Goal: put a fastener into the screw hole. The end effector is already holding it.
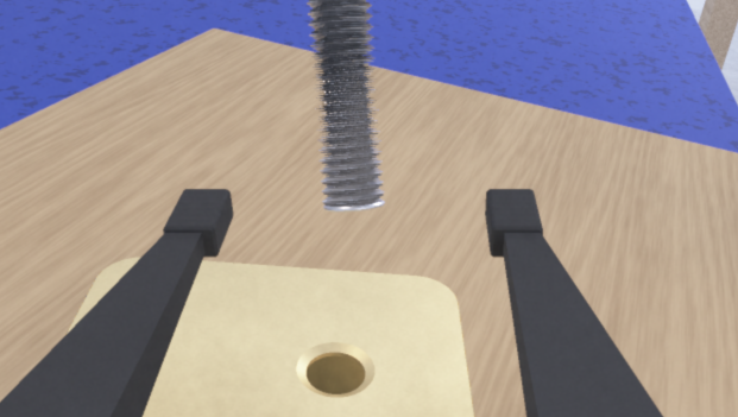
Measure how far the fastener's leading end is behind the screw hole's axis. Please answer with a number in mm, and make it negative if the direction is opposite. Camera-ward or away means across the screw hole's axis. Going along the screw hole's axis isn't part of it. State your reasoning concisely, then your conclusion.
Tip at [354, 207], screw hole at [336, 368]
Gap along the axis ≈ 41.4 mm
Pushed straight in, it lands at [338, 371]
Its miss has a component of 3.1 px toward the viewer
Scale that way ≈ 3.3 px/mm
Offset = 3.1 / 3.3 = 0.9 mm
=> -0.9
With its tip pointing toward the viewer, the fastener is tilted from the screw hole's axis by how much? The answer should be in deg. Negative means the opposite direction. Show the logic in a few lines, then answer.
If it were straight, the fastener would be seen about 59° from end-on
It's seen about 82° from end-on
Its upper end leans 82 - 59 = 23° away from the viewer, so its tip points toward the viewer
=> 23
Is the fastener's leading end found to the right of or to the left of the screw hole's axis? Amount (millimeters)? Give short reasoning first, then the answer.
Tip at [354, 207], screw hole at [336, 368]
Gap along the axis ≈ 41.4 mm
Pushed straight in, it lands at [338, 371]
Its miss has a component of 2.7 px to the right
Scale that way ≈ 4.68 px/mm
Offset = 2.7 / 4.68 = 0.6 mm
=> Right, 0.6 mm
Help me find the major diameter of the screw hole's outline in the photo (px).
60 px
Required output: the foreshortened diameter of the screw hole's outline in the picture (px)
42 px
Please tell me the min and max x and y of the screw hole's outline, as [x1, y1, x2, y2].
[306, 348, 365, 390]
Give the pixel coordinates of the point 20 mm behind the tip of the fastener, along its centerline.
[346, 100]
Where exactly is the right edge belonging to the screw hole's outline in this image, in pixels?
[365, 370]
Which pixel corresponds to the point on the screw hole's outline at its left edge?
[306, 366]
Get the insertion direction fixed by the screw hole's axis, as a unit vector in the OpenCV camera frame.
[-0.12, 0.87, 0.48]
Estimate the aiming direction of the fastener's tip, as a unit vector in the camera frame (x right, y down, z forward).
[0.06, 0.99, 0.10]
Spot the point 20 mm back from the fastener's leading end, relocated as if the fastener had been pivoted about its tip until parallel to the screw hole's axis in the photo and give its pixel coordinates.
[363, 110]
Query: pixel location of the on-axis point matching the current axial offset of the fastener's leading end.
[351, 204]
